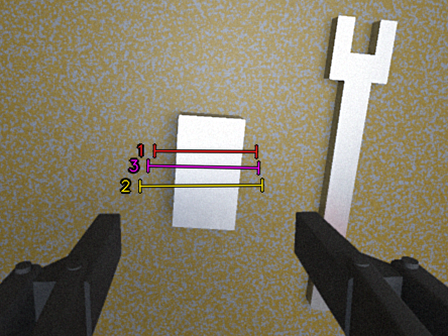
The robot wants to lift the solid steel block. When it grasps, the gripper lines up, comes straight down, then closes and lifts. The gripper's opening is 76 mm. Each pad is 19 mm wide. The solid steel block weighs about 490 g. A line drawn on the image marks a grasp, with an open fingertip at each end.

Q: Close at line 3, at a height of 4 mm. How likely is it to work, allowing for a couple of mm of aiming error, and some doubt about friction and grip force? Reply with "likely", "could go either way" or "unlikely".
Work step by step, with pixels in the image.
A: Open fingertips: (148, 165) and (258, 168)
Way in: clear.
The fingers overlap it by 17 mm from their tips.
Width at the pads: 40 mm
Once gripped, the pads press on it head-on.
Weight: about 490 g
Center of mass: (206, 169), 1 mm horizontally from the middle of where it's gripped
The pads can hold that.
Answer: likely
